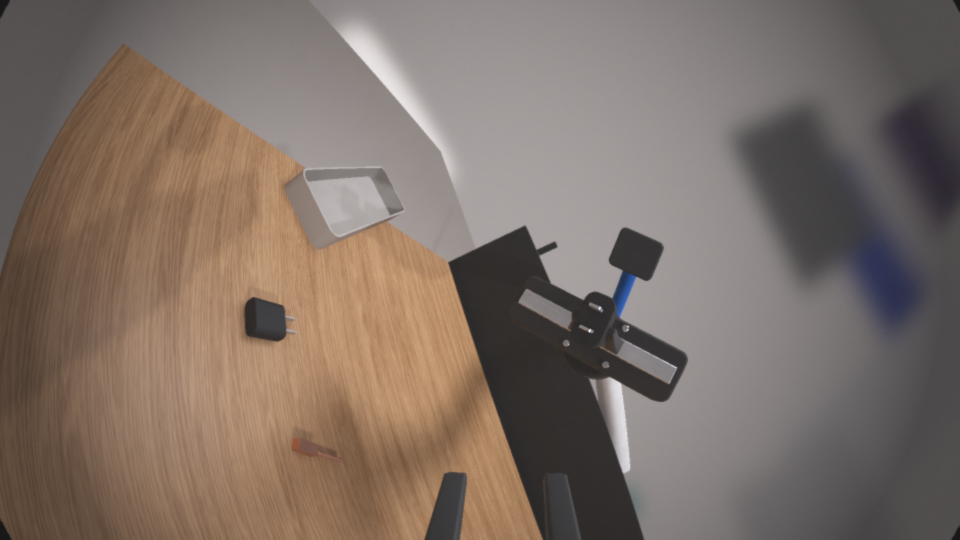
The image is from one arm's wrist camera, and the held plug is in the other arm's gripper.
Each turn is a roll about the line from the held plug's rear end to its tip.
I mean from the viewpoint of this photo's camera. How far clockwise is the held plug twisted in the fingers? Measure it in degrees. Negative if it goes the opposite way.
-3
